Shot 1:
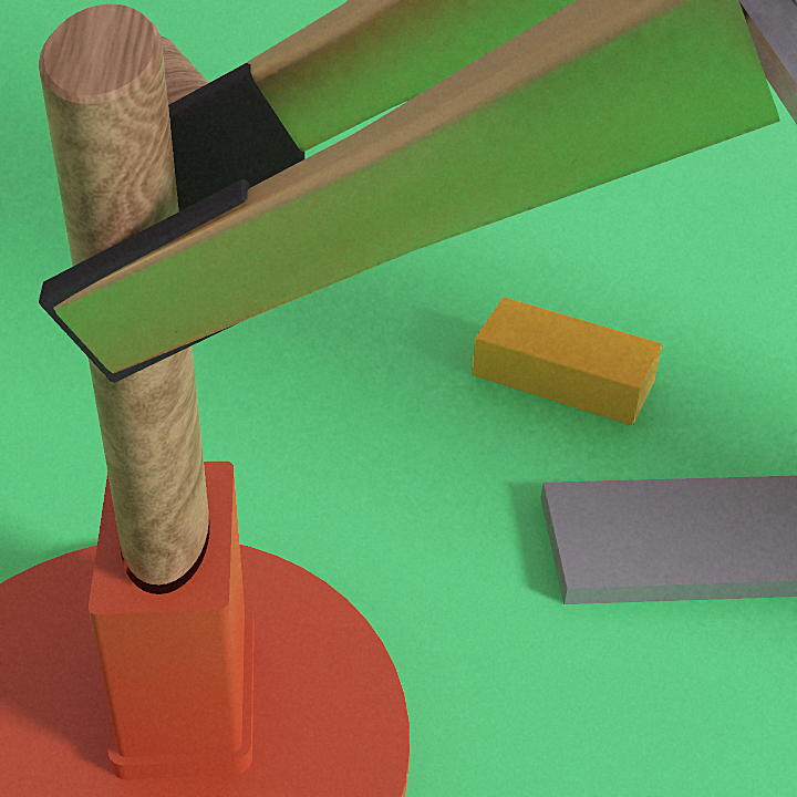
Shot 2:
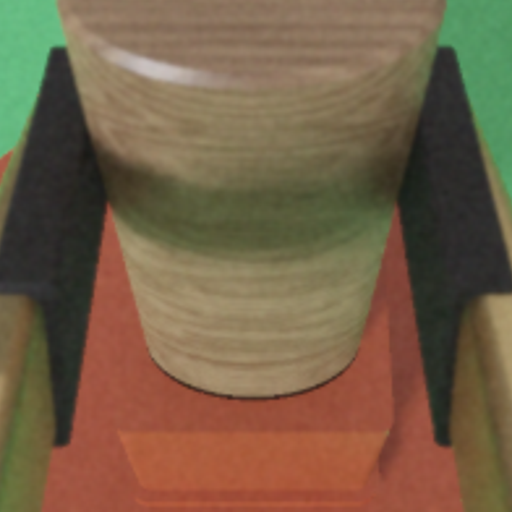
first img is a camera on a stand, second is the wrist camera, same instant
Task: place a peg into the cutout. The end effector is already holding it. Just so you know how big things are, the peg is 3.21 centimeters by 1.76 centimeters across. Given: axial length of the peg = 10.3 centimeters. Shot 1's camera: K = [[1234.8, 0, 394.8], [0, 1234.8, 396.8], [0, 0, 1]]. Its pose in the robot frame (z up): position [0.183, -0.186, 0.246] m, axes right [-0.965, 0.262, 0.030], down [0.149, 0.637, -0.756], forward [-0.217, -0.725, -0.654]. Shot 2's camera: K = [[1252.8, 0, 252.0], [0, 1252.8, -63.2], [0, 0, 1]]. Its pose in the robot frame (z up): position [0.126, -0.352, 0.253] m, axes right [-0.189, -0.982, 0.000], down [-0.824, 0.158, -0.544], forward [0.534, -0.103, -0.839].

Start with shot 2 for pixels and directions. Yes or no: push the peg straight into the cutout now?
Yes. It's lined up and straight, so slide it straight in.
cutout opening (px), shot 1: (165,532)
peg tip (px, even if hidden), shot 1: (164,526)
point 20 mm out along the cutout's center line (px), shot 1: (155,461)
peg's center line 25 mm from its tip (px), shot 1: (152,435)
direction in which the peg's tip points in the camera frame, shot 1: [-0.03, 0.75, 0.66]
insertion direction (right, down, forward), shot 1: [-0.03, 0.76, 0.65]
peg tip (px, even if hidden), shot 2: (253,336)
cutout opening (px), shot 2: (253,339)
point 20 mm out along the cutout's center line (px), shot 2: (253,299)
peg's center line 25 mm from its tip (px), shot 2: (253,284)
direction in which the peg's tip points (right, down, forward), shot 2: [0.00, 0.54, 0.84]
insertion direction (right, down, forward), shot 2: [0.00, 0.54, 0.84]
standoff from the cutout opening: 0.0018 m
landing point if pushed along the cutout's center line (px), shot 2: (253,340)
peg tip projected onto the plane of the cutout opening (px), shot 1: (165,532)
